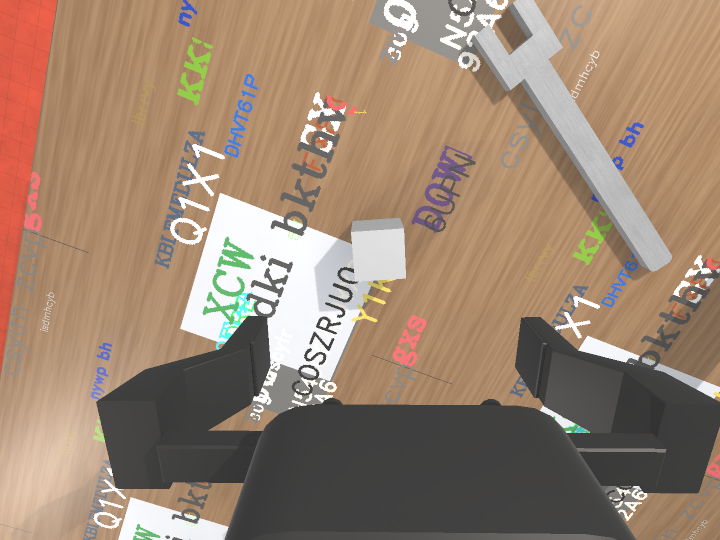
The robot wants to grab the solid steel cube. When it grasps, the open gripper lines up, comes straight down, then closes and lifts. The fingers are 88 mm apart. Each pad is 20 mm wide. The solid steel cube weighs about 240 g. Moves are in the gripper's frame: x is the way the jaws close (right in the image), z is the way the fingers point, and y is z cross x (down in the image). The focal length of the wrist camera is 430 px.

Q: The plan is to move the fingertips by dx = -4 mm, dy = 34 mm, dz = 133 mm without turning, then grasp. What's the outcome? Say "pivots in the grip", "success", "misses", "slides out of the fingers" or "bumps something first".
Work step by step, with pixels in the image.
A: Open fingertips: (307, 293) and (438, 293)
Their height above the table: 8 mm
Way in: clear.
Between the pads: nothing. They close 7 mm to the side of it.
Answer: misses

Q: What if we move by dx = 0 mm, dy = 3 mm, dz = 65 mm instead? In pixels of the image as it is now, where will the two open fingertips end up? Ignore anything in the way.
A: (297, 286) and (473, 286)

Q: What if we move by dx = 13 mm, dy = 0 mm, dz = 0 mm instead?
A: (306, 341) and (555, 342)

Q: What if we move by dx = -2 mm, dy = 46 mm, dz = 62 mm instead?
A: (296, 363) and (464, 364)

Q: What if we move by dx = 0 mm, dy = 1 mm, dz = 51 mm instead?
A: (292, 291) and (480, 292)

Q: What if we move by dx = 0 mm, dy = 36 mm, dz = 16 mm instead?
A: (283, 400) and (494, 401)

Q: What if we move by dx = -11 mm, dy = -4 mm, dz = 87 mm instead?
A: (281, 259) and (444, 259)

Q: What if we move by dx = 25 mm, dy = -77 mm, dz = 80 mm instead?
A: (345, 117) and (531, 116)
